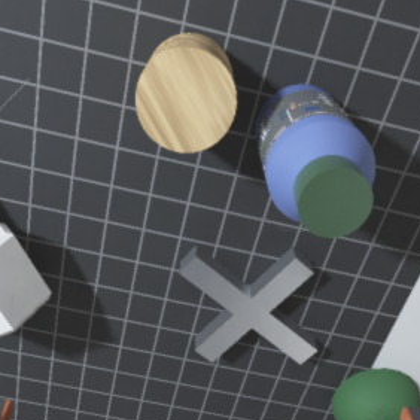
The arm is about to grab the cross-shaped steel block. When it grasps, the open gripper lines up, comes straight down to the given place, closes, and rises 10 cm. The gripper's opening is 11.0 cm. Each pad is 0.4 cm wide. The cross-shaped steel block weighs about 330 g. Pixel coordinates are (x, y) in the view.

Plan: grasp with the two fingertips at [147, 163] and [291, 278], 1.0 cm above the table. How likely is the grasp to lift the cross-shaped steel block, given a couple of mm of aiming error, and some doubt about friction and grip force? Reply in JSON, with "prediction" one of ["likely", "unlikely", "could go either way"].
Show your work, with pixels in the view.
Way in: a finger hits the cross-shaped steel block at [295, 281].
Answer: {"prediction": "unlikely"}
